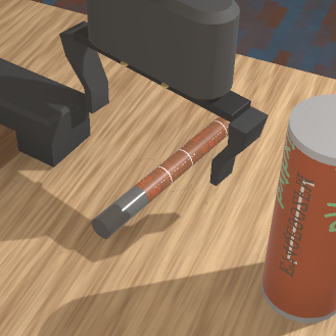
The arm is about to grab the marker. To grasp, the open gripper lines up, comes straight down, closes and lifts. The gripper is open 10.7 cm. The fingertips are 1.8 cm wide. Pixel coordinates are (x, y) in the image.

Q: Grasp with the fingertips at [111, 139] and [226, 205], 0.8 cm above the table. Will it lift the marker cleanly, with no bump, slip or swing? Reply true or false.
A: true
